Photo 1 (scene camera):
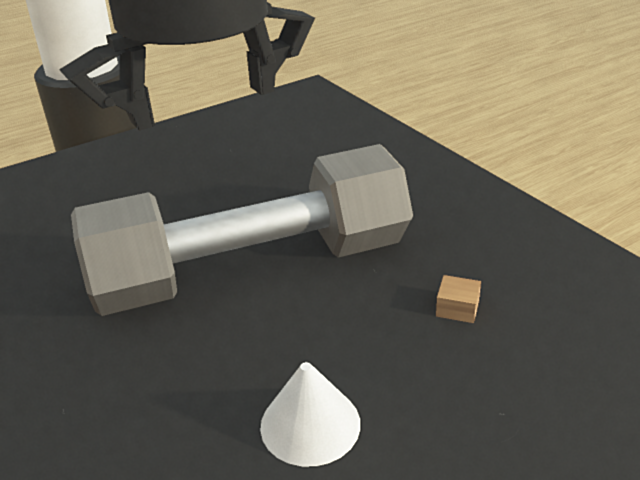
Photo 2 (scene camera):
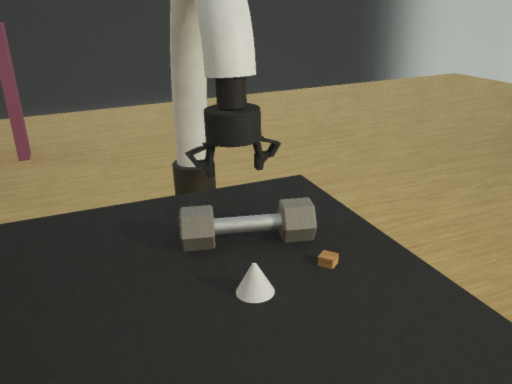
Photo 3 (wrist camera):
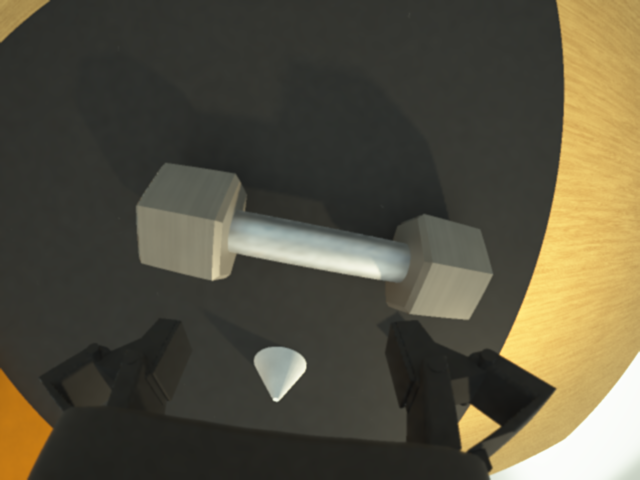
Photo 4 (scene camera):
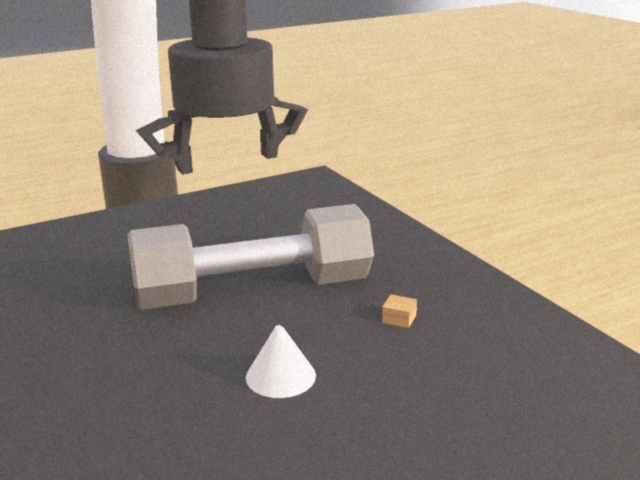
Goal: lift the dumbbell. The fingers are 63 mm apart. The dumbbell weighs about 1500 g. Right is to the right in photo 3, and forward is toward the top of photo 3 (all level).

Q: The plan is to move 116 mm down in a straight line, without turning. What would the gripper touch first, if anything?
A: The dumbbell
